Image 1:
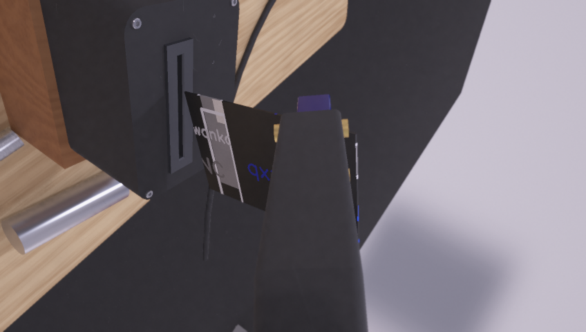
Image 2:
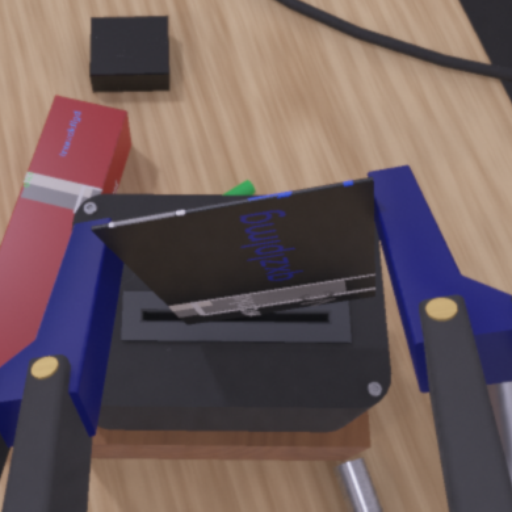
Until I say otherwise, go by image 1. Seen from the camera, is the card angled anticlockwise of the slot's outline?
Yes

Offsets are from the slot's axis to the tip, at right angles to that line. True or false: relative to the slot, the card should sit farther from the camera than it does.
False

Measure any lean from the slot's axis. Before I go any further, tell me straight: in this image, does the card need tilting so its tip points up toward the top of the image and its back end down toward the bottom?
Yes

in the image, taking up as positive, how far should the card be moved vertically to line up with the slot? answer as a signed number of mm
+9.4 mm

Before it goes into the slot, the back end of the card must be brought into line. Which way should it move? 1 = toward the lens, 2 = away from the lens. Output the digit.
2

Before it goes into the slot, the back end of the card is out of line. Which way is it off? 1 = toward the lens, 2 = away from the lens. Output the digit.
1

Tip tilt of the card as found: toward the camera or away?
As found, the tip is tilted 10° away from the camera.
